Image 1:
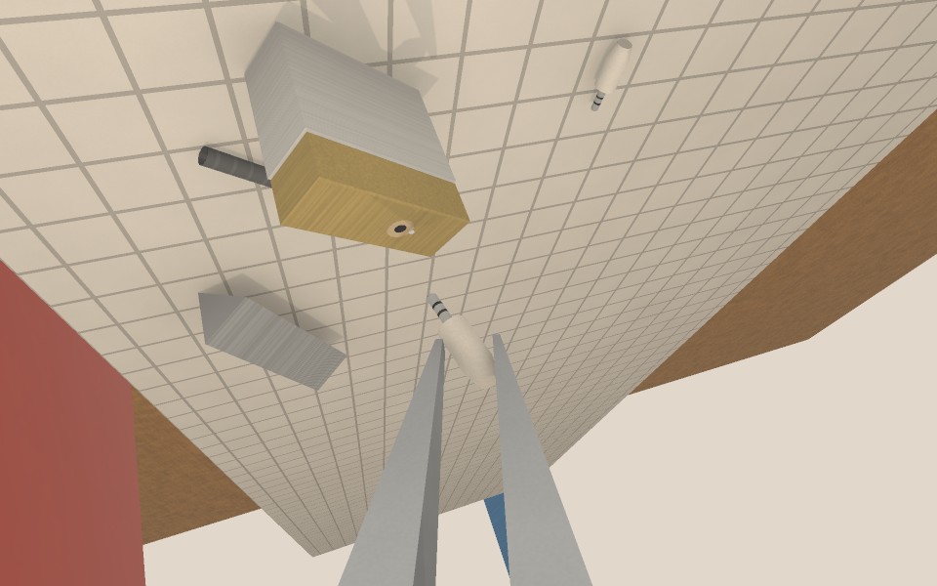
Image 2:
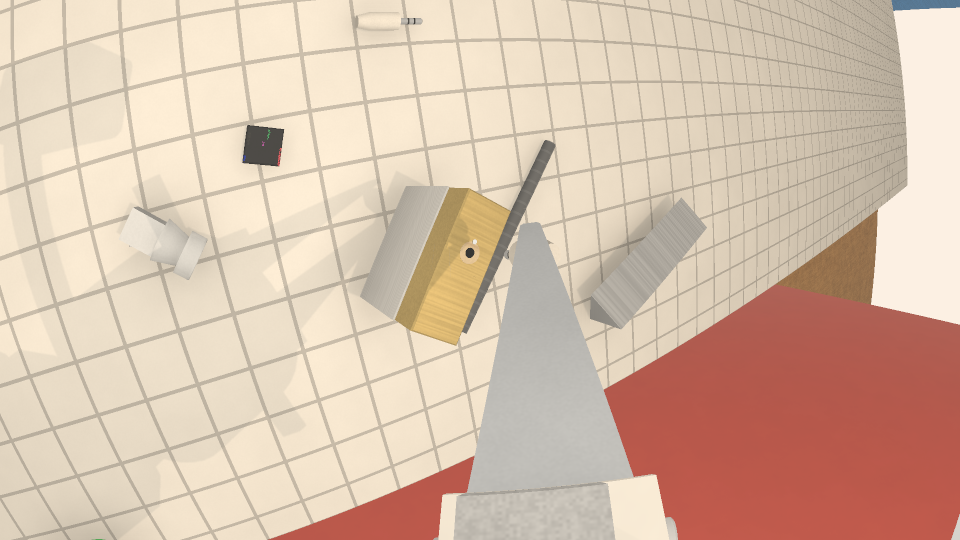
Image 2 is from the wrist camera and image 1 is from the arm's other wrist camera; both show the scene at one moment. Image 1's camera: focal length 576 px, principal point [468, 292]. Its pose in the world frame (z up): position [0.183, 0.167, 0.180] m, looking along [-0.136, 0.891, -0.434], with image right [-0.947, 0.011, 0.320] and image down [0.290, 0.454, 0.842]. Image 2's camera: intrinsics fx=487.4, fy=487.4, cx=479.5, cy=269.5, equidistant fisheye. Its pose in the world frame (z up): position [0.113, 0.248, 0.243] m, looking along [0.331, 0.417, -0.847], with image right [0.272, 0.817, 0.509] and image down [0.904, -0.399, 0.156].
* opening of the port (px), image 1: [400, 228]
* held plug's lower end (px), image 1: [430, 296]
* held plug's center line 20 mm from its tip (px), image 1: [461, 340]
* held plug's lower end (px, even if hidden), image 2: [507, 254]
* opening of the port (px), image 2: [469, 252]
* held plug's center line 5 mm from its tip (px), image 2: [512, 254]
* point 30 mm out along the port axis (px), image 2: [510, 263]
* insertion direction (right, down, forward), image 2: [-0.51, -0.16, 0.85]
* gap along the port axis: 27 mm
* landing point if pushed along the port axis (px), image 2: [471, 246]
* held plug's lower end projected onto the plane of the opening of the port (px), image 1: [407, 229]
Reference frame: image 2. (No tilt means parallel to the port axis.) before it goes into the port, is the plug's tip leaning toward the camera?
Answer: no
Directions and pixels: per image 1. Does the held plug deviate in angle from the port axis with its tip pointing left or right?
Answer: left
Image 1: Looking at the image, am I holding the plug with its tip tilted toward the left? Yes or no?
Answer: Yes
